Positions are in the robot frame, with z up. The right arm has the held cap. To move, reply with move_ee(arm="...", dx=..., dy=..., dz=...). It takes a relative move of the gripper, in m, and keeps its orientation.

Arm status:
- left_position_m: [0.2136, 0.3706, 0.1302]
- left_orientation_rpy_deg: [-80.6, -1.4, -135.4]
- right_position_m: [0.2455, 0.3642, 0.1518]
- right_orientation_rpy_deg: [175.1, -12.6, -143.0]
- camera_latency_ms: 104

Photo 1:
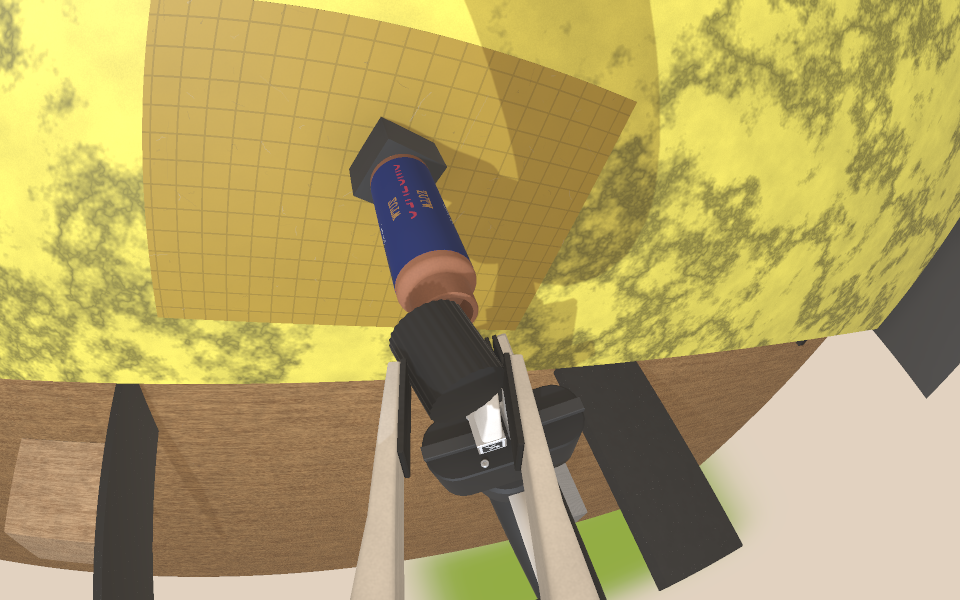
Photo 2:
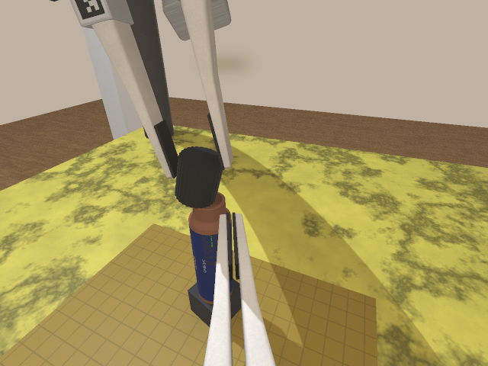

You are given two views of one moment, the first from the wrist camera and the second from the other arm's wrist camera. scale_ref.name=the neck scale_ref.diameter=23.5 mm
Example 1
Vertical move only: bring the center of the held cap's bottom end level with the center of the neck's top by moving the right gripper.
move_ee(arm="right", dx=0.0000, dy=0.0000, dz=-0.0038)
